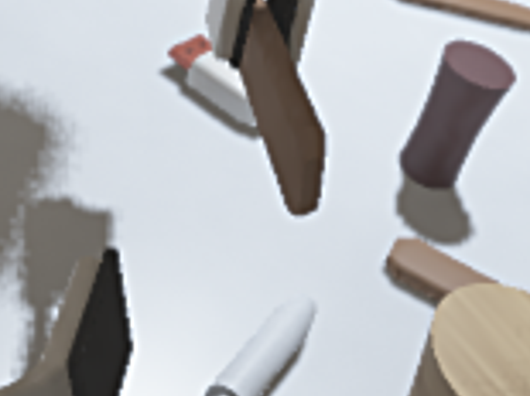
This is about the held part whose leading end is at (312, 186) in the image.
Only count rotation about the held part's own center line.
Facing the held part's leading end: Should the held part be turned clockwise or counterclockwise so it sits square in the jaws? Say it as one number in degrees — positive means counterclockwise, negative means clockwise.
-7
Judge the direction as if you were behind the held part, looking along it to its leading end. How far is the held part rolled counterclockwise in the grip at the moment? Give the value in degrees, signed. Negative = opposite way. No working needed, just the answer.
-7
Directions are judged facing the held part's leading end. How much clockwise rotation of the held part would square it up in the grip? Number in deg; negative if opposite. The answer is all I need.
7
